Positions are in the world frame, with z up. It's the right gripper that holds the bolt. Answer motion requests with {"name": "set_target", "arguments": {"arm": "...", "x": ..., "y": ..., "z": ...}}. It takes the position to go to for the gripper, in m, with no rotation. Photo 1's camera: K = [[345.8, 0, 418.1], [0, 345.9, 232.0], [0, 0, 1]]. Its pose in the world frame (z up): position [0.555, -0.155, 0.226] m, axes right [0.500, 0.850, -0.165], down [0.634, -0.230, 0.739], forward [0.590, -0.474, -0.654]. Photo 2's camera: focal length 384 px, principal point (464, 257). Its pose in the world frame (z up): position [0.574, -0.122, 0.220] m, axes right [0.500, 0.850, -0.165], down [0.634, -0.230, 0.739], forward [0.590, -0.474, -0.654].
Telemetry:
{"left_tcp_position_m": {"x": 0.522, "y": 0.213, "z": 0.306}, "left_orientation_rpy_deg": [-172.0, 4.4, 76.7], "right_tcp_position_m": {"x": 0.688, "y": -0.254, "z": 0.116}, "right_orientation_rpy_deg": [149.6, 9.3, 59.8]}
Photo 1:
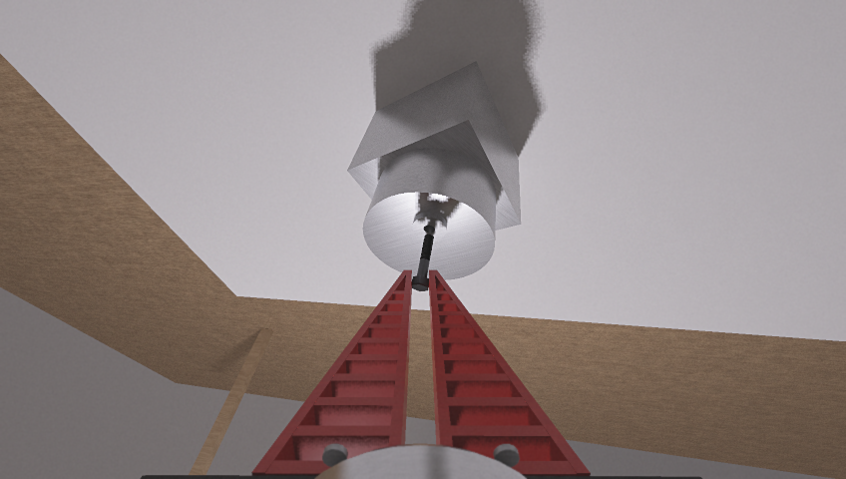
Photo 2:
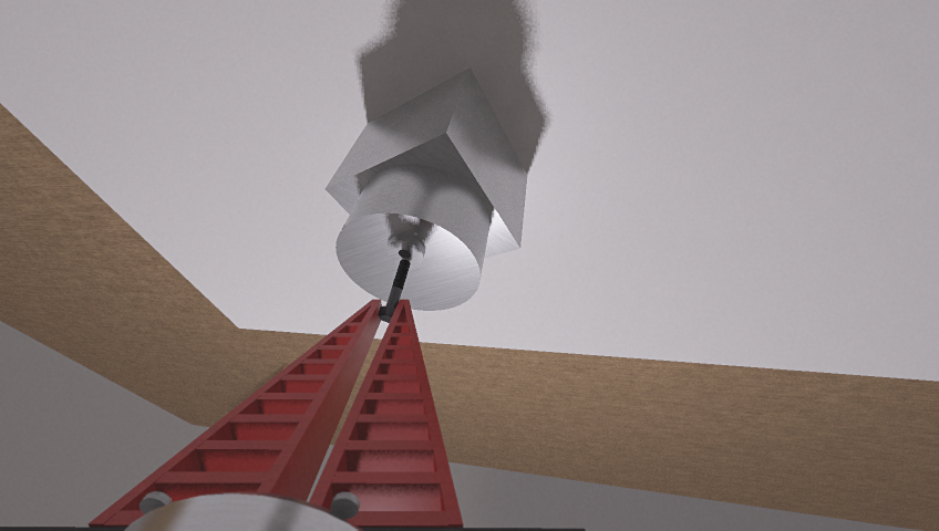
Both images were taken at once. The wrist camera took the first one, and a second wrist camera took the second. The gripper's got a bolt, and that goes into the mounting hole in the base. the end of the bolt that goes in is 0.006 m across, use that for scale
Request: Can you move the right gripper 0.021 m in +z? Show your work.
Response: Now at {"x": 0.688, "y": -0.254, "z": 0.116}
Move by {"x": 0.000, "y": 0.000, "z": 0.021}
x: 0.688 + 0.000 = 0.688
y: -0.254 + 0.000 = -0.254
z: 0.116 + 0.021 = 0.137
So: {"name": "set_target", "arguments": {"arm": "right", "x": 0.688, "y": -0.254, "z": 0.137}}

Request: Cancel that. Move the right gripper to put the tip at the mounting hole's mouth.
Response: {"name": "set_target", "arguments": {"arm": "right", "x": 0.684, "y": -0.252, "z": 0.114}}

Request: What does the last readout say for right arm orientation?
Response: [149.6, 9.3, 59.8]
